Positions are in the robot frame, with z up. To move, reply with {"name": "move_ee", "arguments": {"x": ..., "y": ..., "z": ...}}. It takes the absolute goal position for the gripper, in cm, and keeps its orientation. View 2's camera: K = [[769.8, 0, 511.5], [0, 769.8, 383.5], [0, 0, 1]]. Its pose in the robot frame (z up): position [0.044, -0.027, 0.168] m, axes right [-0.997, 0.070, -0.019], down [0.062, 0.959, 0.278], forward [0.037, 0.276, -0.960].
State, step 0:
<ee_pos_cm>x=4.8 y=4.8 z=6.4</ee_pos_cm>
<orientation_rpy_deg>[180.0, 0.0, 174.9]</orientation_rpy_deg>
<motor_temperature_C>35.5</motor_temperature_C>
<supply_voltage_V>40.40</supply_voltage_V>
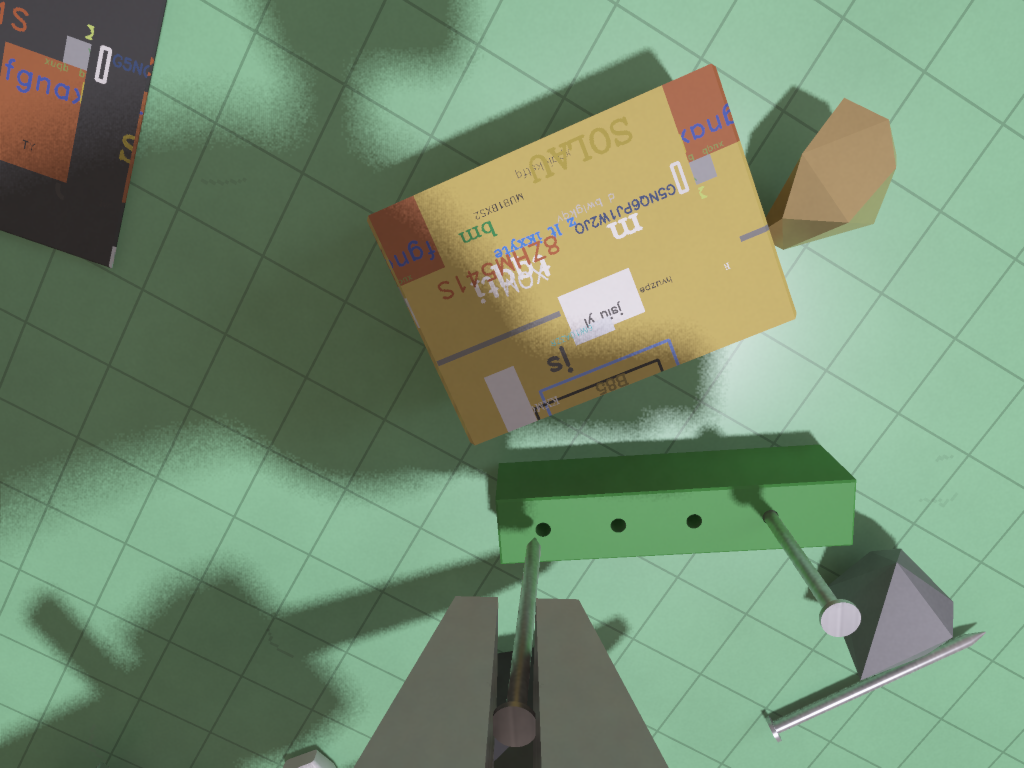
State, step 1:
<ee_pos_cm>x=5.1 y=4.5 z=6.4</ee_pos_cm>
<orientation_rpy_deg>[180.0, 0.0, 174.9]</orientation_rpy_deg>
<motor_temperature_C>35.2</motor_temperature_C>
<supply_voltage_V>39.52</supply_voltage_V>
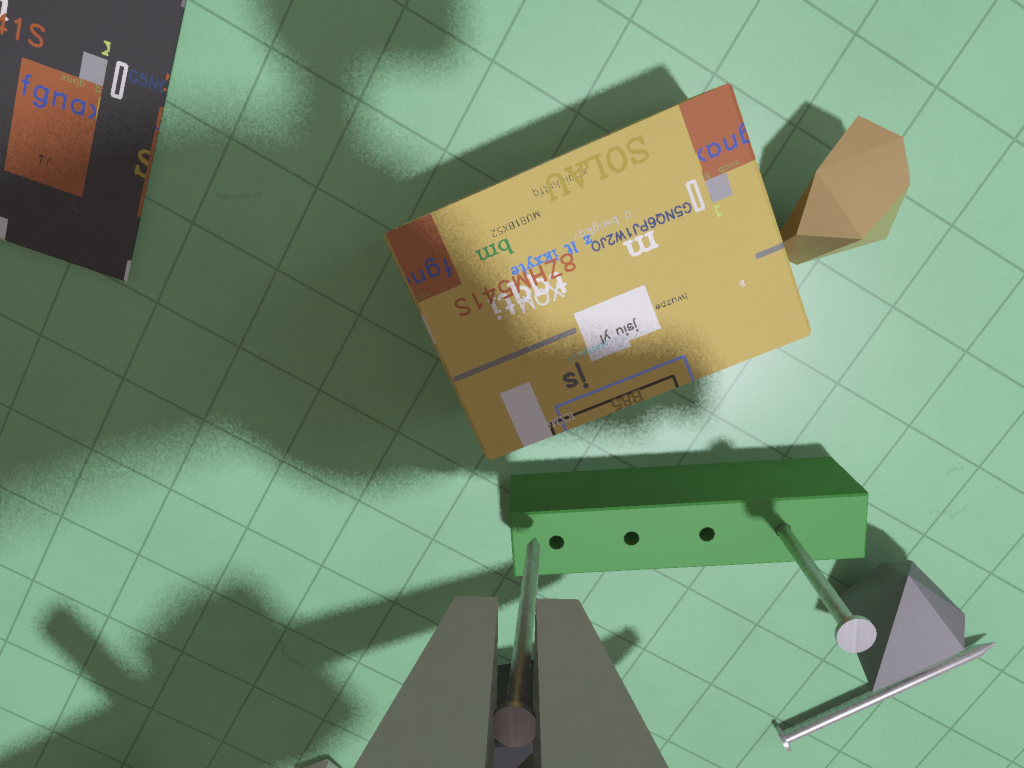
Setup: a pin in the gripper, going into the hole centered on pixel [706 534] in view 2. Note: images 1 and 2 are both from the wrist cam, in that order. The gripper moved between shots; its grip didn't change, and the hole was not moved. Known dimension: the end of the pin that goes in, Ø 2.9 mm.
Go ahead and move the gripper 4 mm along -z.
{"name": "move_ee", "arguments": {"x": 5.1, "y": 4.5, "z": 6.0}}

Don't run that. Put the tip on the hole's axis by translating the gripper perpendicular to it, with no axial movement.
{"name": "move_ee", "arguments": {"x": 1.5, "y": 4.9, "z": 6.4}}
